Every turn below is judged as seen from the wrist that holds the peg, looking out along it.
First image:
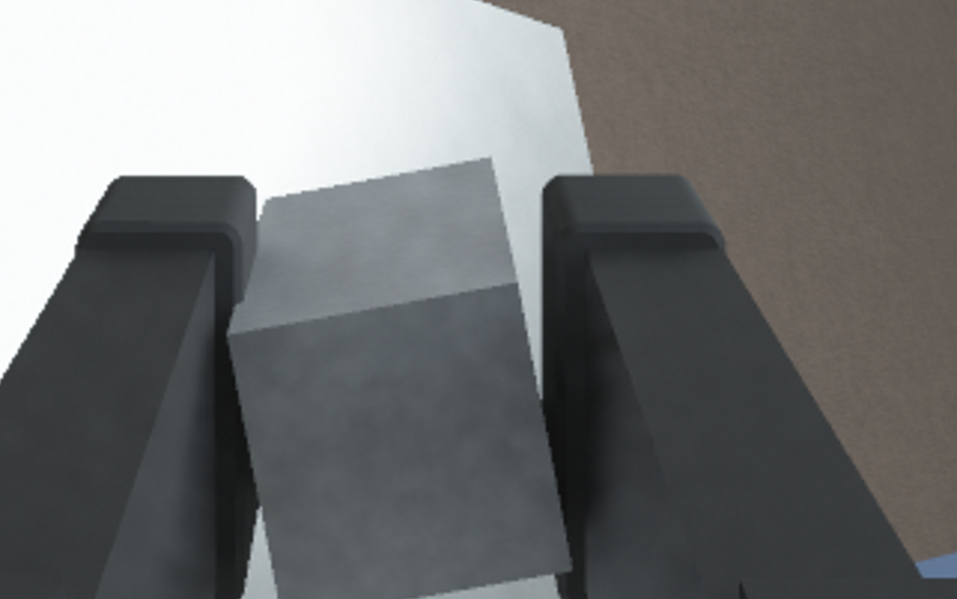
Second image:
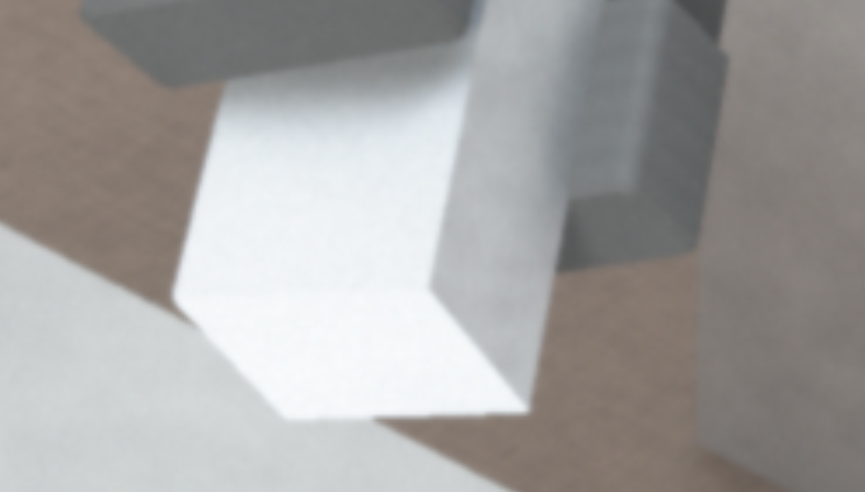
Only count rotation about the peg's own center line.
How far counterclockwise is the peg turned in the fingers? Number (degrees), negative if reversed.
10
